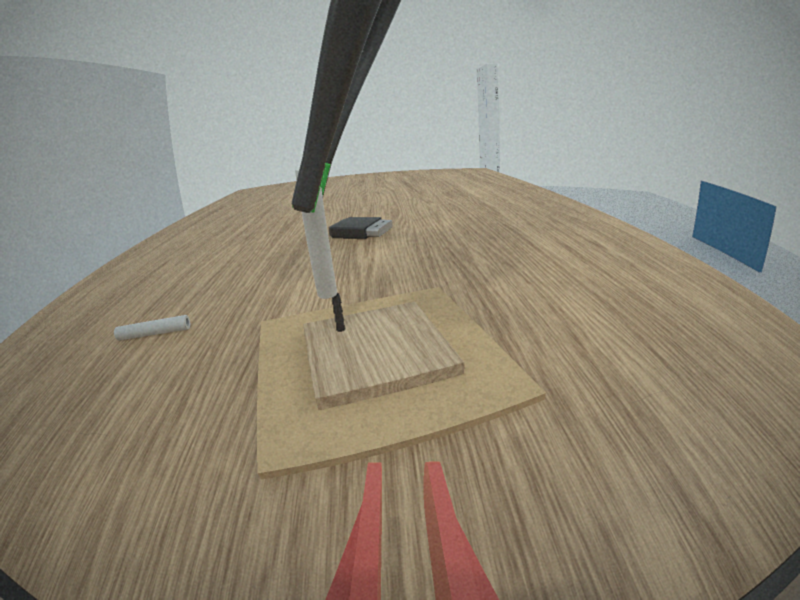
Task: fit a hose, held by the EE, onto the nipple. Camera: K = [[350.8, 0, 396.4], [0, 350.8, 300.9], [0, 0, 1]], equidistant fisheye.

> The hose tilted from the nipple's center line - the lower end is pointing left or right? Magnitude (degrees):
Right, 1 degree
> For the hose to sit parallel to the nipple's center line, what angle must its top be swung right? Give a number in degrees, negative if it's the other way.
1
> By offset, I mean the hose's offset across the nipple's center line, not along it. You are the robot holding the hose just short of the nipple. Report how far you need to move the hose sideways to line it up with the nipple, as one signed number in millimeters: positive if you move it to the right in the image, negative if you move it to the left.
+3.3 mm
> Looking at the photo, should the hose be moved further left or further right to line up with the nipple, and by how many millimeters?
Further right, 3.3 mm
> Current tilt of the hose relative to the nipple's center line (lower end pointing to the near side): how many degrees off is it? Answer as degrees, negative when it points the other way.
-7
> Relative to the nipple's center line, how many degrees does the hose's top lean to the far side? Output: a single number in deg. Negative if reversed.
-7
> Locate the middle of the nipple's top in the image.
[335, 294]
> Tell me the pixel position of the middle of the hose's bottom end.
[327, 293]
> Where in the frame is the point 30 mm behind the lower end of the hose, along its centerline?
[315, 225]
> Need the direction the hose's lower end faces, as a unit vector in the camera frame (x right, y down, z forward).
[0.05, 0.83, 0.56]
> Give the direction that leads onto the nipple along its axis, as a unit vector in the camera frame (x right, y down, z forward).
[0.06, 0.89, 0.45]
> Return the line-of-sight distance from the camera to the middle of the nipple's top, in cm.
14.5 cm
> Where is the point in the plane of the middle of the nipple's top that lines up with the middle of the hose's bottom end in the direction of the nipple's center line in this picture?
[327, 295]
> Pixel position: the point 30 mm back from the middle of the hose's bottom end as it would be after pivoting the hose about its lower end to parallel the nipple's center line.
[316, 222]
